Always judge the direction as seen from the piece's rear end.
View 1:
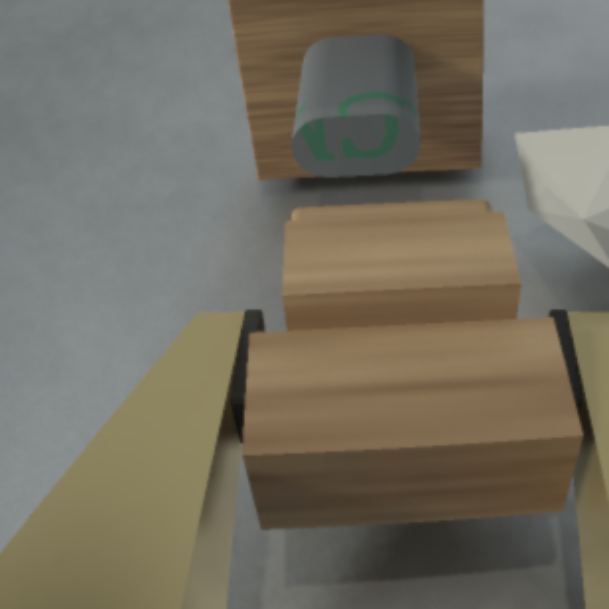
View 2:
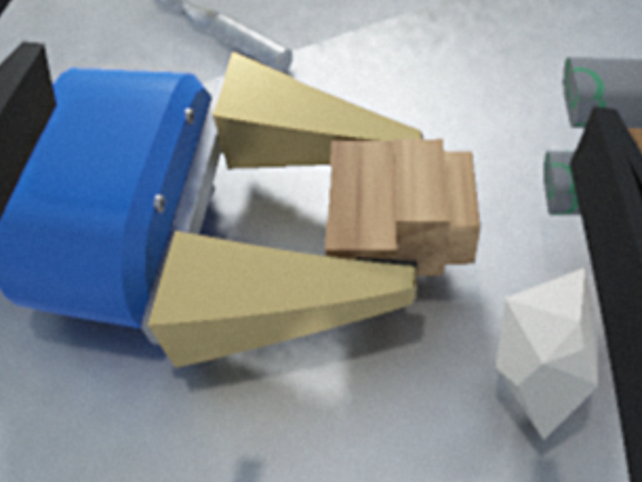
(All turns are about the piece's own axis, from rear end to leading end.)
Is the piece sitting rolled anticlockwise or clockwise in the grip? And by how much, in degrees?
0.0 deg
